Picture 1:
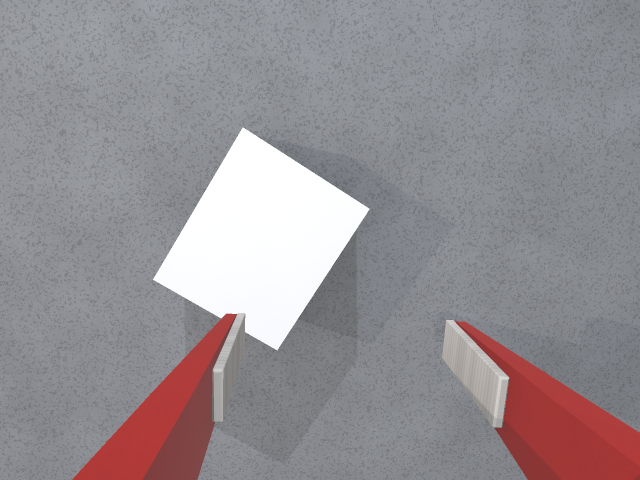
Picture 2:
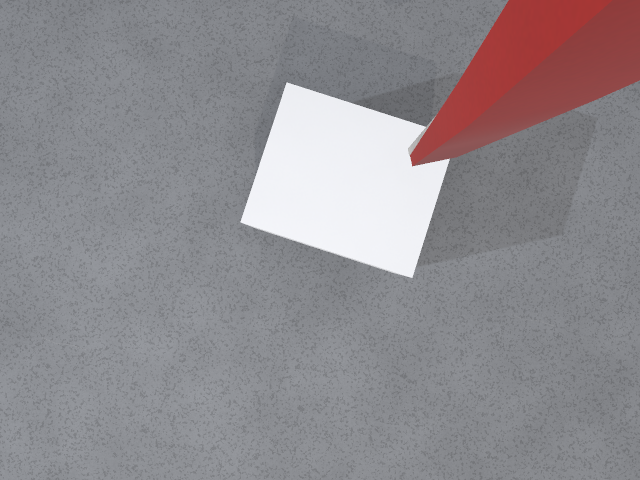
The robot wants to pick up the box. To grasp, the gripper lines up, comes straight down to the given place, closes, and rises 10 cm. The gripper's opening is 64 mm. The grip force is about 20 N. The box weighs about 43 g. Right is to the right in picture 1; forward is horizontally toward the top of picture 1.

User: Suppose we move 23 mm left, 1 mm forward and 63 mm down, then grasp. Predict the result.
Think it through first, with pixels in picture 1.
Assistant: Open fingertips: (213, 277) and (350, 283)
Their height above the table: 17 mm
Way in: a finger hits the box at (198, 280).
Answer: A finger hits the box on the way in.

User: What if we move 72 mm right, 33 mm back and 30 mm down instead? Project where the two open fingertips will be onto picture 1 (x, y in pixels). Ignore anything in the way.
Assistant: (434, 375) and (584, 379)
